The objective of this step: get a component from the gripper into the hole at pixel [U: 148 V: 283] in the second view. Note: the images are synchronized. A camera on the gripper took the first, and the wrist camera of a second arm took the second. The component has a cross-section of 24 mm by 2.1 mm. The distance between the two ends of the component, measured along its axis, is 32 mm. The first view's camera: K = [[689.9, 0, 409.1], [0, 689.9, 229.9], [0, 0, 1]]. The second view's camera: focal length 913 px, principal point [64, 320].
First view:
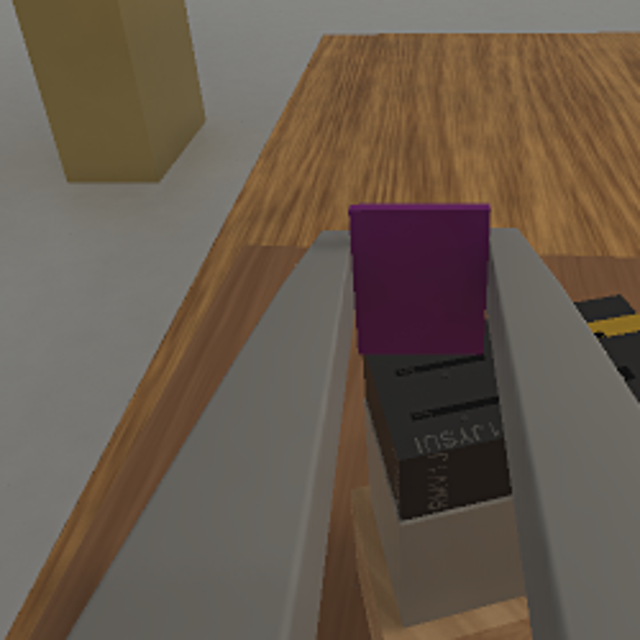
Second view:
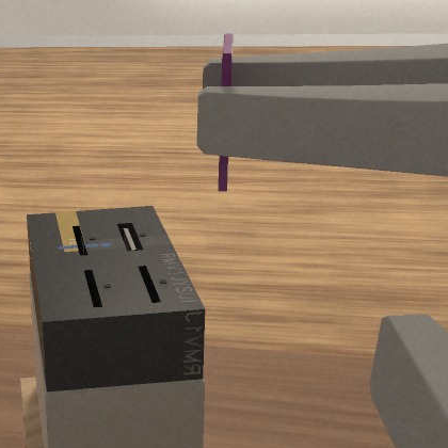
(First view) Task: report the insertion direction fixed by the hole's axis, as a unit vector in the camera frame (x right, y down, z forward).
[0.02, 0.86, 0.51]
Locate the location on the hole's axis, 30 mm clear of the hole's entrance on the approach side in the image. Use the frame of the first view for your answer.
[462, 308]
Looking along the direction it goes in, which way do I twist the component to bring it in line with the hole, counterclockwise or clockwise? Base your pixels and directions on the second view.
Twist it 15° counterclockwise.
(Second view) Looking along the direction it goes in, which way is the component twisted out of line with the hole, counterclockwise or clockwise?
It's twisted 15° clockwise out of line.
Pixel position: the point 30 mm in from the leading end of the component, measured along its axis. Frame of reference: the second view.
[227, 51]
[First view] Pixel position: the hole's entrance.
[459, 407]
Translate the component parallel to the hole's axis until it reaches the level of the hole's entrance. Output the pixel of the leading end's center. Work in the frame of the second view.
[218, 300]
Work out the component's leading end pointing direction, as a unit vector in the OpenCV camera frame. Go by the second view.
[0.05, 0.89, 0.46]
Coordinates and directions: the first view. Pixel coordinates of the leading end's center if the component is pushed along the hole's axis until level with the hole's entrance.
[421, 472]
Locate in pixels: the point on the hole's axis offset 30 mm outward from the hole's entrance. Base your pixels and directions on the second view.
[148, 180]
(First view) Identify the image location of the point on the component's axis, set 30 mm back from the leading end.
[419, 216]
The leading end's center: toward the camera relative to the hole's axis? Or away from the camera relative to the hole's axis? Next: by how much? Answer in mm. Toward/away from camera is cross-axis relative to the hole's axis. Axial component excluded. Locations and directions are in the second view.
Toward, 10.3 mm
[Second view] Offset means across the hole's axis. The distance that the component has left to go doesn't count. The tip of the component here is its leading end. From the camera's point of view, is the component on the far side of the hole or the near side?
The near side
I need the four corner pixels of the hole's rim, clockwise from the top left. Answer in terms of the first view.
[409, 413], [504, 394], [508, 401], [412, 421]
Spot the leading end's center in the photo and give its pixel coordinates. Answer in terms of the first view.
[420, 351]
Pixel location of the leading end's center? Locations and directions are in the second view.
[223, 175]
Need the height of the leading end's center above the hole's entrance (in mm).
34.6 mm
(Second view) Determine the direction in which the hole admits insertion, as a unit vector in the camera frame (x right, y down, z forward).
[0.04, 0.89, 0.46]
